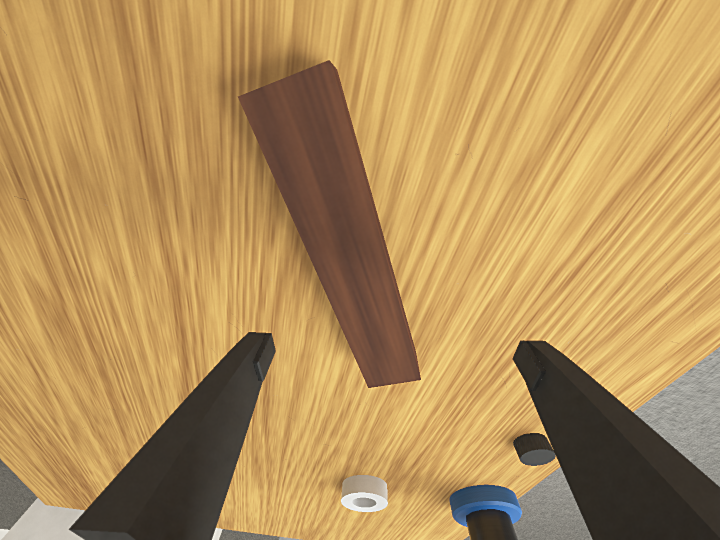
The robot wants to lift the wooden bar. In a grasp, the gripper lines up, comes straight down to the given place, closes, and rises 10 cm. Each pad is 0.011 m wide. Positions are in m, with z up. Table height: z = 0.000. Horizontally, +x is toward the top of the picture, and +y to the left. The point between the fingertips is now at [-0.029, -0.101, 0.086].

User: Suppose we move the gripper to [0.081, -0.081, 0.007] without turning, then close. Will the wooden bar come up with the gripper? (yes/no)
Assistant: no

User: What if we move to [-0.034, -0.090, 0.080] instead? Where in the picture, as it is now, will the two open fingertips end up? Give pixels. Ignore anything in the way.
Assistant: [257, 339] and [479, 346]

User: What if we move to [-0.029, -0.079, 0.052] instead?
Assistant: [253, 292] and [440, 296]

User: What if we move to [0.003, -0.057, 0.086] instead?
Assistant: [137, 273] and [412, 279]
